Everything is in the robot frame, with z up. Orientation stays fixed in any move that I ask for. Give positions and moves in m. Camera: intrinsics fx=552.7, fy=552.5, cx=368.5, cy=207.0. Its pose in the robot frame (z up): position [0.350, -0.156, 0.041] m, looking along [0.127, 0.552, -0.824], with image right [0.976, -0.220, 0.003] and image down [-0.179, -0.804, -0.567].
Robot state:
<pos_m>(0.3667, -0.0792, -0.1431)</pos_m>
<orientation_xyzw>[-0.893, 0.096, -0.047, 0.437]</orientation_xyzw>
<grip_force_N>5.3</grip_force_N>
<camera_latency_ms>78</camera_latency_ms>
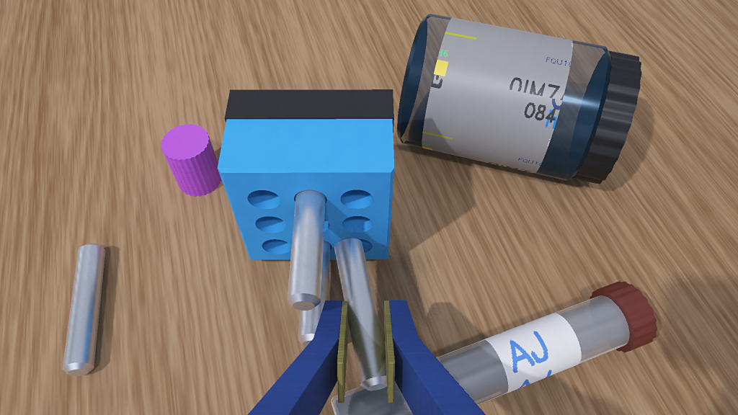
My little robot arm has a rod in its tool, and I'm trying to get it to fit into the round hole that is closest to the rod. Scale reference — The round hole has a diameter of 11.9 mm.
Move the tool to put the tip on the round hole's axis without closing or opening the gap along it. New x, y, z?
(0.3704, -0.0800, -0.1412)

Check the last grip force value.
5.3 N
